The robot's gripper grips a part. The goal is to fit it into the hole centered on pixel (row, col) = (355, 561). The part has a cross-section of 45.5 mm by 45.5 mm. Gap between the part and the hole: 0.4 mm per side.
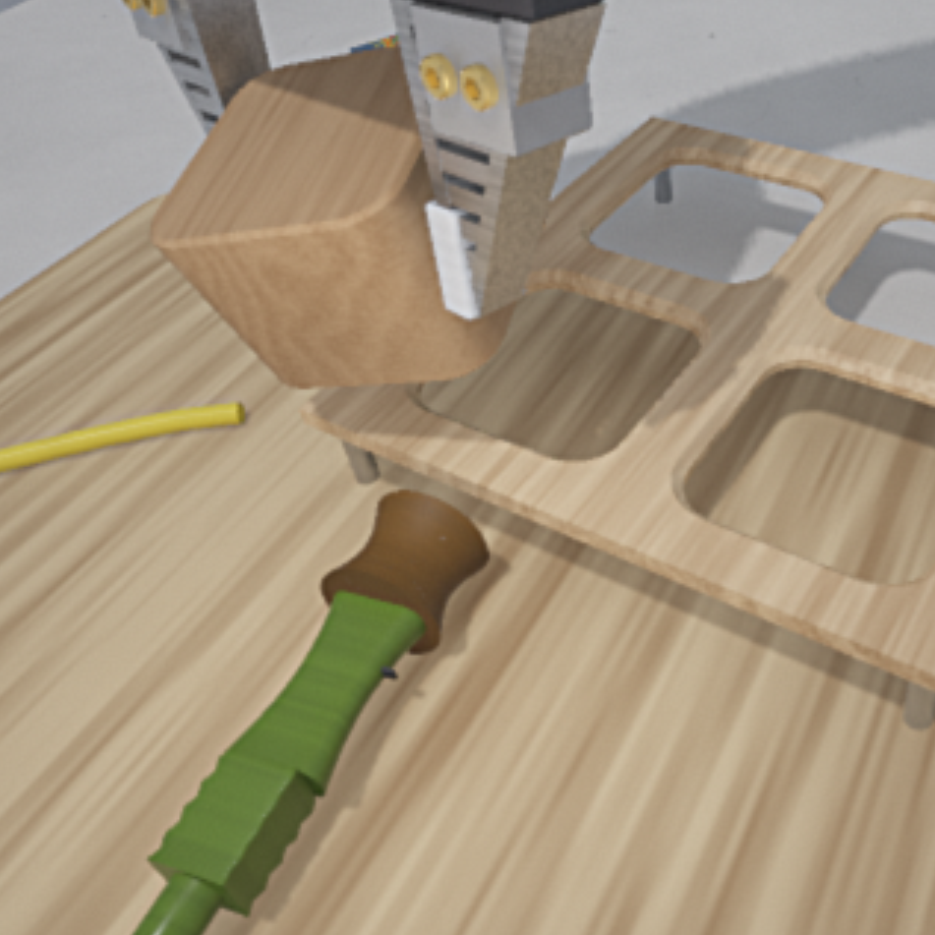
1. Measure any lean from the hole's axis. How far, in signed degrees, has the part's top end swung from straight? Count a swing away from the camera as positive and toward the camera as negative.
-4°

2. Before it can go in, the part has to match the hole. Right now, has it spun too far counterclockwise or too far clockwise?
counterclockwise

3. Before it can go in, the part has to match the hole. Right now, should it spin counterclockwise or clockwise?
clockwise

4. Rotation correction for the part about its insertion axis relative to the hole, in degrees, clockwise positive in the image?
+18

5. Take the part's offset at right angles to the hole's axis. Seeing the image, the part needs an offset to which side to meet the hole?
The right

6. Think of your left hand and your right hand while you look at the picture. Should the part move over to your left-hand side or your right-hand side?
It should move over to the right-hand side.

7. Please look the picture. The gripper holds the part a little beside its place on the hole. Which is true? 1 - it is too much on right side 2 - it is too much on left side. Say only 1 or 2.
2

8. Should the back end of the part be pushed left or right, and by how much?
Right, 15°

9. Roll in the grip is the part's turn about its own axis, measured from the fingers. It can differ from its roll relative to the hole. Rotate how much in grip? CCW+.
-29°
